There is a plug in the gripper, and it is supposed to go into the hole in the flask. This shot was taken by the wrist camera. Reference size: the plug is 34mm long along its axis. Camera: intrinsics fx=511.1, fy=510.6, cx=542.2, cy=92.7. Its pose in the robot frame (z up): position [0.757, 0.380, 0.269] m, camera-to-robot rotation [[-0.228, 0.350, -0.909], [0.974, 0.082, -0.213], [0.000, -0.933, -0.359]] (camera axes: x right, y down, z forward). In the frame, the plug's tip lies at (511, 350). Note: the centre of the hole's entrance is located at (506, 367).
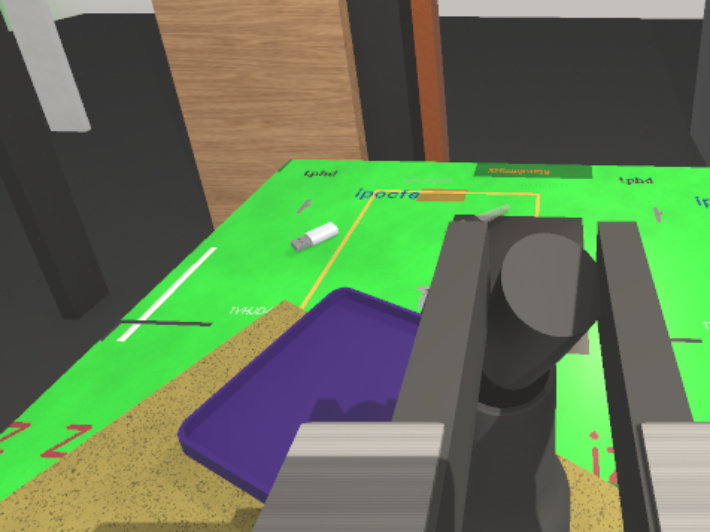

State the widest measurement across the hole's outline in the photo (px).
89 px
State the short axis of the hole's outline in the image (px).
75 px
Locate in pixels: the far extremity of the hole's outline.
(505, 332)
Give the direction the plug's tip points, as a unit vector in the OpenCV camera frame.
[-0.29, 0.72, 0.63]
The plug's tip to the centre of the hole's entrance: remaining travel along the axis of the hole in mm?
4 mm
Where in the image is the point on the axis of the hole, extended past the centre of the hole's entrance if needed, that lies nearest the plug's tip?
(505, 355)
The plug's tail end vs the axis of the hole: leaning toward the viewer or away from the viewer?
toward
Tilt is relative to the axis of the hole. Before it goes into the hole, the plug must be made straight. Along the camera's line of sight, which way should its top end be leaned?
Away from the camera
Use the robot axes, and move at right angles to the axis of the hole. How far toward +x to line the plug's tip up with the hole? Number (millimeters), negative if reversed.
2
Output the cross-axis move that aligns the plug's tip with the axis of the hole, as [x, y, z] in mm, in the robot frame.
[1.7, -1.0, 0.0]
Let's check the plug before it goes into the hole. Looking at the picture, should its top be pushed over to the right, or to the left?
Left
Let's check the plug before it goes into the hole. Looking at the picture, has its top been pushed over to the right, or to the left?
Right
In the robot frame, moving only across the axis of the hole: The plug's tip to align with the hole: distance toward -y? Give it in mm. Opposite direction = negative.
1
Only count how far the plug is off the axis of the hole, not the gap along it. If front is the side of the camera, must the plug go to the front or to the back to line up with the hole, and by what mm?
To the front, 1 mm.
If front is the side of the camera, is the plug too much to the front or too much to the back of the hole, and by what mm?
Too much to the back, 1 mm.
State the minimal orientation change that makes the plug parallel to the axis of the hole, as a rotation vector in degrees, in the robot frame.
[21, -15, 0]
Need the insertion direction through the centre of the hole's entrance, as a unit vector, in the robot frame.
[0.00, 0.00, -1.00]
